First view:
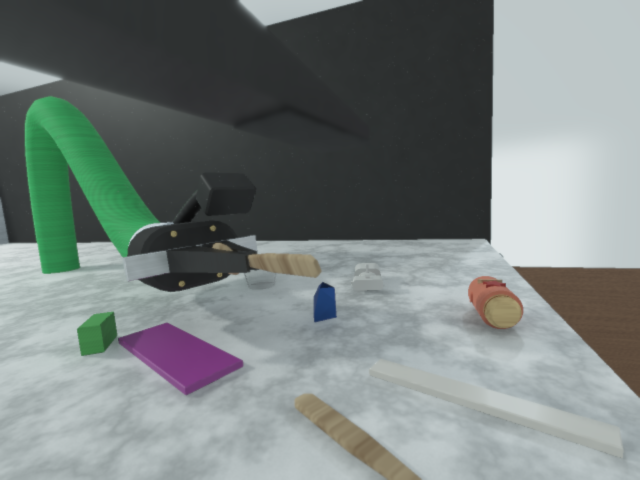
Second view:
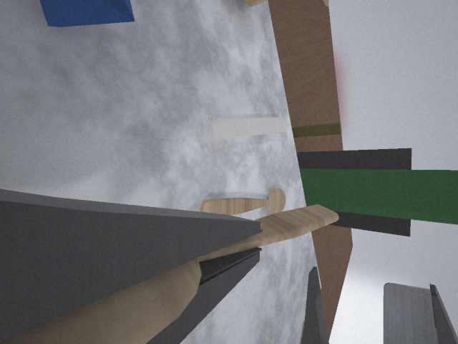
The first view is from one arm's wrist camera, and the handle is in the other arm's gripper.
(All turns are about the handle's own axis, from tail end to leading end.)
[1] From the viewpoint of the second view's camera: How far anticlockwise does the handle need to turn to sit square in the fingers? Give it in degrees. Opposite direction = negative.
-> 18
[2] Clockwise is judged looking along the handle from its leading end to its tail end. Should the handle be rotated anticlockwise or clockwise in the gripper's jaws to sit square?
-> clockwise
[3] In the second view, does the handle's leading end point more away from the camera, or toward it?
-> away
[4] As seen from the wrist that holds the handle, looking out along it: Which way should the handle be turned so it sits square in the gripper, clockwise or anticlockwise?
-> anticlockwise
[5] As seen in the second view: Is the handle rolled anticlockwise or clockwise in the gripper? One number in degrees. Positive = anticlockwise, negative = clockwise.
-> -18
